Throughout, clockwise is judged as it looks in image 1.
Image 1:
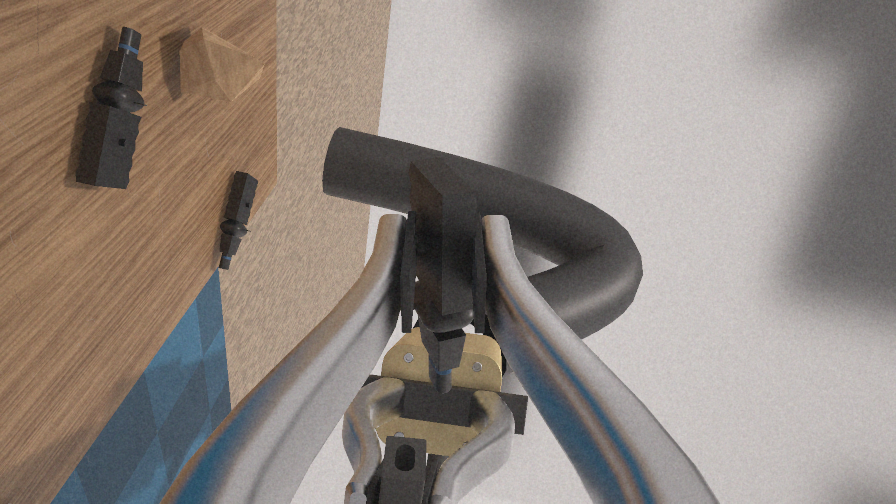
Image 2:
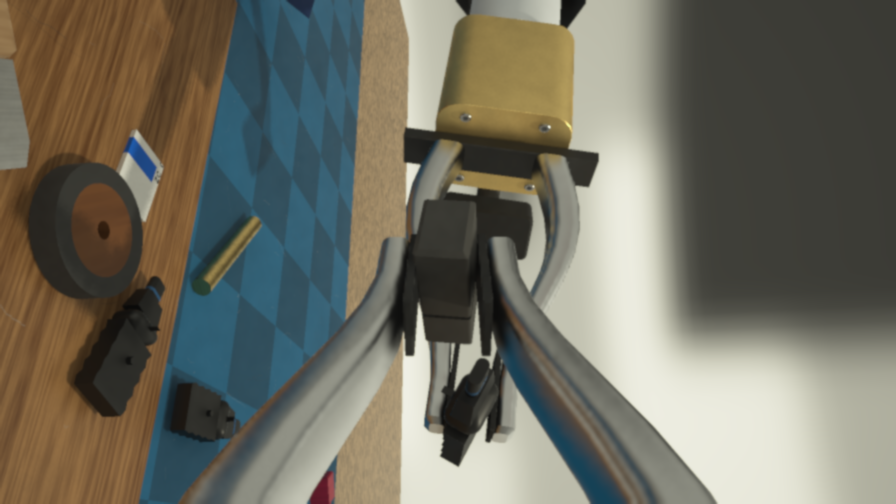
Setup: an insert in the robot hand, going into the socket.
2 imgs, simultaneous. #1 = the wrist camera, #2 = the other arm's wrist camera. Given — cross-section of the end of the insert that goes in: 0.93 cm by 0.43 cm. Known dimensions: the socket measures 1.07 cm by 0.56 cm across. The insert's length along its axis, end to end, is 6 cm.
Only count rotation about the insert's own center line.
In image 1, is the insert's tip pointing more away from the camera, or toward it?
away

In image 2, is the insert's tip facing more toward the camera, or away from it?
toward

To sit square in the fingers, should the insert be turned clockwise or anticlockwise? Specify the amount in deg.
21 degrees clockwise
